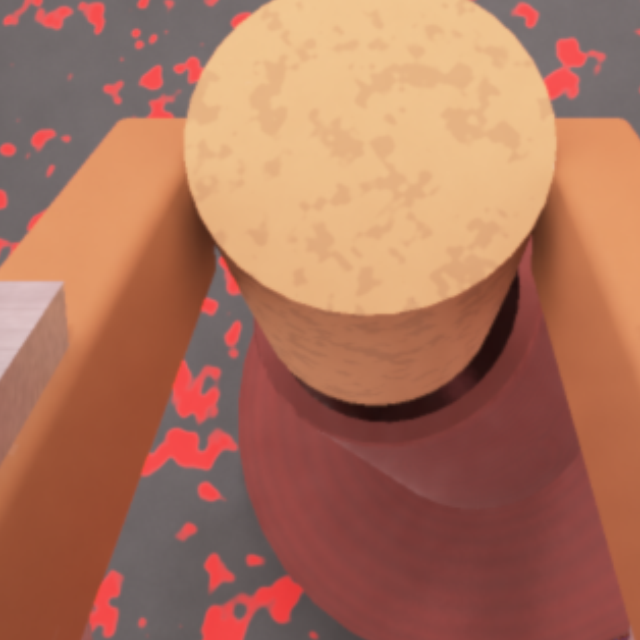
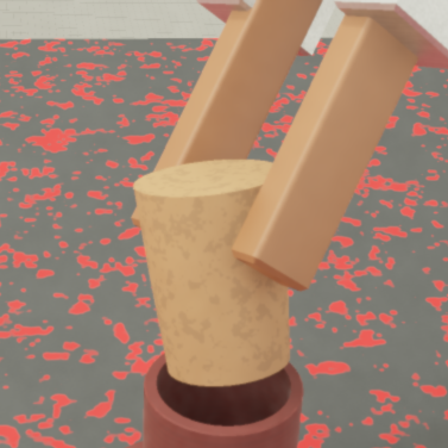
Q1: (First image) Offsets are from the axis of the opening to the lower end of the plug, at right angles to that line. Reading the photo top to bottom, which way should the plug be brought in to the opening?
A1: Toward the top

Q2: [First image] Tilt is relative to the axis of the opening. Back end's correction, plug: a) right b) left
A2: b
